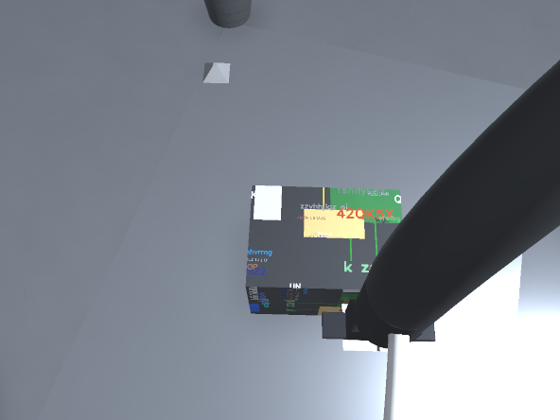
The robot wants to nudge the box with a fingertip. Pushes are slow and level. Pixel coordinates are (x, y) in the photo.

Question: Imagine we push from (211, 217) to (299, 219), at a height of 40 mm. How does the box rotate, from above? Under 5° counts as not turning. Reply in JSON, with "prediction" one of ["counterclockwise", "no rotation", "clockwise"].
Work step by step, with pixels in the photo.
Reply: In the photo, it goes mostly right.
The center of mass is at (322, 253).
The push's line passes above the center of mass.
Pushing right, above the center of mass, turns it clockwise.
Answer: {"prediction": "clockwise"}
